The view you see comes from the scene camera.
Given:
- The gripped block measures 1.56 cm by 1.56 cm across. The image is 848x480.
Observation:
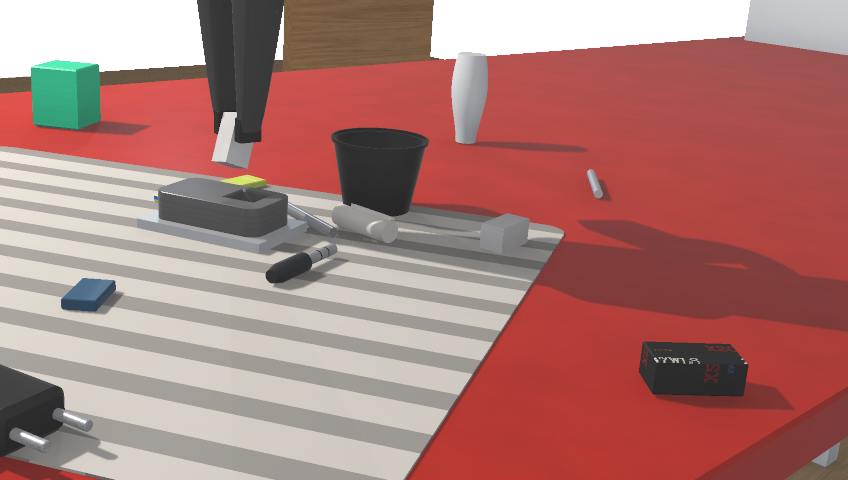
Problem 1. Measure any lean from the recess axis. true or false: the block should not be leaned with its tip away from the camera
false
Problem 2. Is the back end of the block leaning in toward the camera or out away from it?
away
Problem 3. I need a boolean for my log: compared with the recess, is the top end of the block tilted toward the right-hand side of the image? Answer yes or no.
yes
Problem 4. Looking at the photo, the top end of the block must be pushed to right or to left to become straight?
left
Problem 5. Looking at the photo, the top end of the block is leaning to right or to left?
right
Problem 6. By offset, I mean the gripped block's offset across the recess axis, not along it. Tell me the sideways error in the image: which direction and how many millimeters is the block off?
Left, 11 mm
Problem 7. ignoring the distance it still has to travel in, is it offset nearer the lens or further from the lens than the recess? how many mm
further from the lens, 13 mm
